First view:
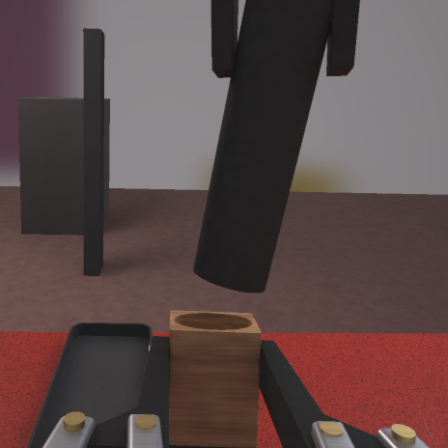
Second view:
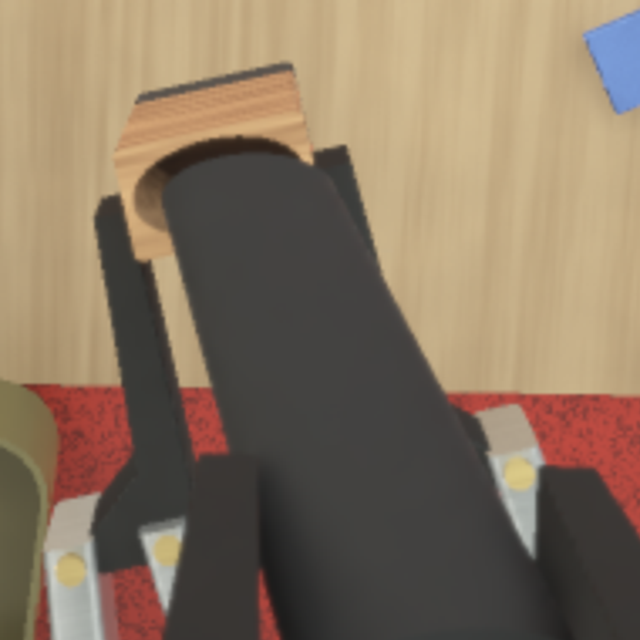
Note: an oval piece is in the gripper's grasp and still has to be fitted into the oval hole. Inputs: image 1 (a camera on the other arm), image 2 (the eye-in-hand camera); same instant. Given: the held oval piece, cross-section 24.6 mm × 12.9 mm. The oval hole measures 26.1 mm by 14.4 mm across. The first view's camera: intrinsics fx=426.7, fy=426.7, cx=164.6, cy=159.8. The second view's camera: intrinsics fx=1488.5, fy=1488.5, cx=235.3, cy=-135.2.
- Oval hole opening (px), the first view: (213, 321)
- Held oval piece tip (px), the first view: (228, 278)
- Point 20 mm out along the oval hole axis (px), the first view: (215, 260)
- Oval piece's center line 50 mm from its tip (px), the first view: (260, 133)
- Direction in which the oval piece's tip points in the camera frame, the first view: [-0.16, 0.95, 0.26]
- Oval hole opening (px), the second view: (218, 186)
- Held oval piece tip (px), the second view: (249, 196)
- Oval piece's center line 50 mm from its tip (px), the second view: (333, 406)
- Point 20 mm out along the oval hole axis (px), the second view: (215, 222)
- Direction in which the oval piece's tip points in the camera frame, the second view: [-0.17, -0.23, 0.96]
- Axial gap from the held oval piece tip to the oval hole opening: 14.0 mm
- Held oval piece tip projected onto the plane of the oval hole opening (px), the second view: (249, 173)
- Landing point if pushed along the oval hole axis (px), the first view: (227, 320)

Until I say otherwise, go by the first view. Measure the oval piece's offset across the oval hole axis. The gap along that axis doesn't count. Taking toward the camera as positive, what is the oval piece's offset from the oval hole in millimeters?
-1.6 mm

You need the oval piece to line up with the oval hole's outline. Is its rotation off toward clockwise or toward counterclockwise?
It's off toward clockwise.

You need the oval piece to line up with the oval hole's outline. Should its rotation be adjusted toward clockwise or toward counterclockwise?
It should be adjusted toward counterclockwise.

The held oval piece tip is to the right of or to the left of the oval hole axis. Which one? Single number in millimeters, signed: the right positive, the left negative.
4.6

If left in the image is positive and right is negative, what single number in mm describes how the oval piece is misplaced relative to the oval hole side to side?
-4.6 mm

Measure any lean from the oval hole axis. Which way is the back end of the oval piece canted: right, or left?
It's canted right.

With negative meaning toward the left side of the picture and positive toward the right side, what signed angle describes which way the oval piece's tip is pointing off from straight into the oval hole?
-9°

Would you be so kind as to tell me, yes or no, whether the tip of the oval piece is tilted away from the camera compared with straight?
Yes

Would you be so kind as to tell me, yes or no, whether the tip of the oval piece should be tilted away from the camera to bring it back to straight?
No
